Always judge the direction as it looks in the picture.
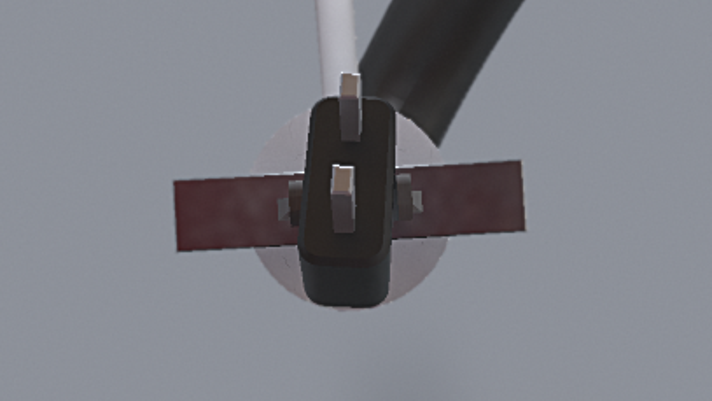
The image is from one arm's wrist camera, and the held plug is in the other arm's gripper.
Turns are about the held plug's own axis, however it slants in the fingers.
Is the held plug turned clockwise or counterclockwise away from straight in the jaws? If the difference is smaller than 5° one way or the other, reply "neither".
Clockwise
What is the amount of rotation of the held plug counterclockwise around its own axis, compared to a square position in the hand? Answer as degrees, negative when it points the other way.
-7
